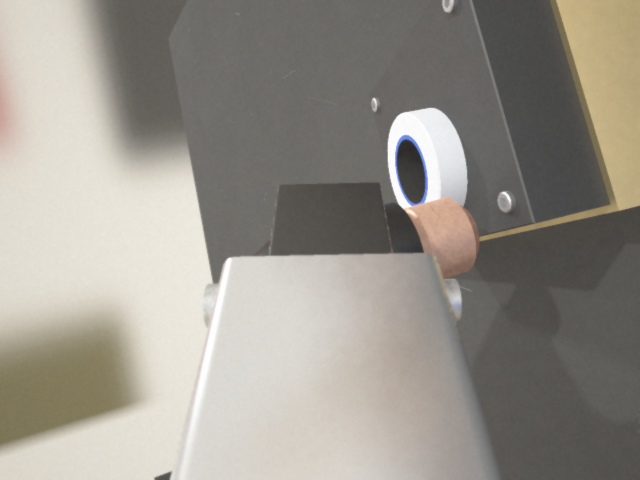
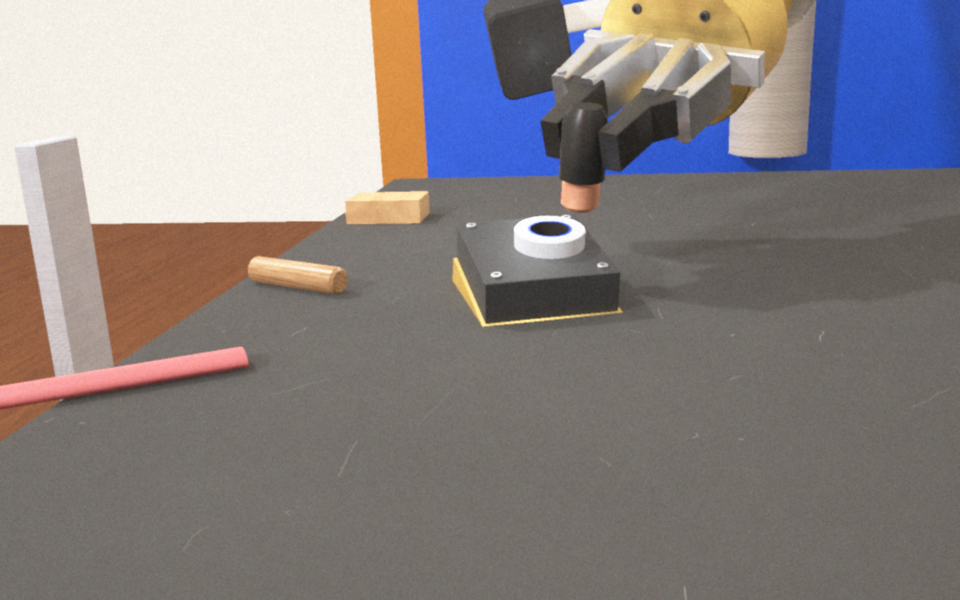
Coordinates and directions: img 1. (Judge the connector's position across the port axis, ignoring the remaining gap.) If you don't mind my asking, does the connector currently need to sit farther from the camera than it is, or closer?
farther

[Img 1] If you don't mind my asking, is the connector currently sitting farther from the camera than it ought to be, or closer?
closer

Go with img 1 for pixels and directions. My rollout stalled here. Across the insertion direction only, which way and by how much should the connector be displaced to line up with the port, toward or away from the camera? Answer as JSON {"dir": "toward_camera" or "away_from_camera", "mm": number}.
{"dir": "away_from_camera", "mm": 21}

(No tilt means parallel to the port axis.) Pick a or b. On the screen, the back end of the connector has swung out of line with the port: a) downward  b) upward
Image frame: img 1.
a

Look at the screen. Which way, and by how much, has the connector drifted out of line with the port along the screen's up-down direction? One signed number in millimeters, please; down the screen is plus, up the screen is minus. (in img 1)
+16 mm

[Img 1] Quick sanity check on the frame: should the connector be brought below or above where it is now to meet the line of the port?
Above
